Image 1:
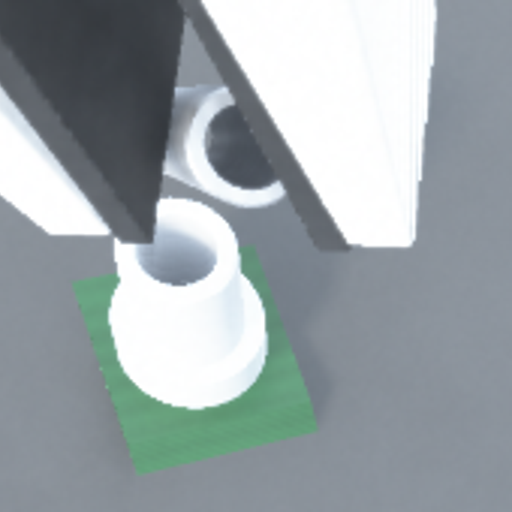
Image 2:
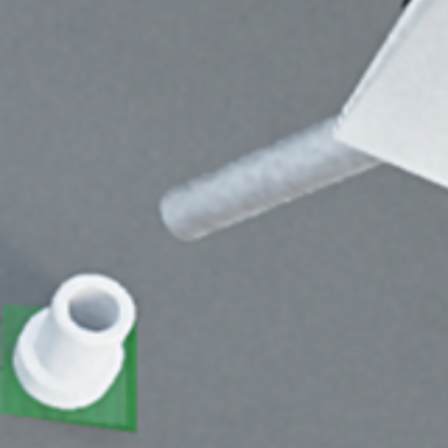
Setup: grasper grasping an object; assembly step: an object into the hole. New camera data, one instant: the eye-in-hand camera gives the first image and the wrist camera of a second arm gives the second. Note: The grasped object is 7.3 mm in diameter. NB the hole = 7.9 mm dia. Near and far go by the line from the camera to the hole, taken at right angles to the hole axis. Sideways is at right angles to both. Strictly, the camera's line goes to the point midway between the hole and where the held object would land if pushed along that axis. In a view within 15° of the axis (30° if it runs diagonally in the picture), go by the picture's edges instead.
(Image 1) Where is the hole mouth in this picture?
(176, 248)

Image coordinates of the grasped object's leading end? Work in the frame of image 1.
(179, 132)

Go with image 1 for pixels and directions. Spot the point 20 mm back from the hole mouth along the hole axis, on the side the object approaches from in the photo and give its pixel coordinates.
(157, 136)

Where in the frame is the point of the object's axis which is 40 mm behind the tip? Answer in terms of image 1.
(233, 144)

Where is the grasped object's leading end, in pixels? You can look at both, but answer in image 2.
(180, 215)

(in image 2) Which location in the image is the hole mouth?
(94, 308)

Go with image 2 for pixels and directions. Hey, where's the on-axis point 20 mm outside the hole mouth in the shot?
(129, 246)

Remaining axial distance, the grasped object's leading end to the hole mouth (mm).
28 mm

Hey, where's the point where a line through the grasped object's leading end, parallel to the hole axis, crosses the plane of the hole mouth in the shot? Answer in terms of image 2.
(126, 304)

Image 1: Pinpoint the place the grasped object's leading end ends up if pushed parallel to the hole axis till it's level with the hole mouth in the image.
(202, 287)

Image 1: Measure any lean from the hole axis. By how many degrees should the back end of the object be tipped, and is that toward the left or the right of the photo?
4°, toward the left.

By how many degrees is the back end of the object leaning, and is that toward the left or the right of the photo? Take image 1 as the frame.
4°, toward the right.

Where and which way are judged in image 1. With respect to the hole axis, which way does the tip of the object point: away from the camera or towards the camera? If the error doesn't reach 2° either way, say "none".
Away

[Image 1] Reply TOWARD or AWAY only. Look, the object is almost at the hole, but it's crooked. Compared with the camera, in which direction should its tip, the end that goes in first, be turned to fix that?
TOWARD

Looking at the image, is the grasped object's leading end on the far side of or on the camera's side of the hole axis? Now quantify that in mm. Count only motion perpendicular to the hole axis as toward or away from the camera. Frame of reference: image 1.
Camera's side, 4 mm

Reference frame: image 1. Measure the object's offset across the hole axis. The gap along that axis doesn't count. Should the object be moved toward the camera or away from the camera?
away from the camera

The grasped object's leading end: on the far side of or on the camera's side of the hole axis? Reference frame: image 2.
Far side

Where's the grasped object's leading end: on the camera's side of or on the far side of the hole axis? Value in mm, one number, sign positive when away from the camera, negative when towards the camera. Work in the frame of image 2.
3
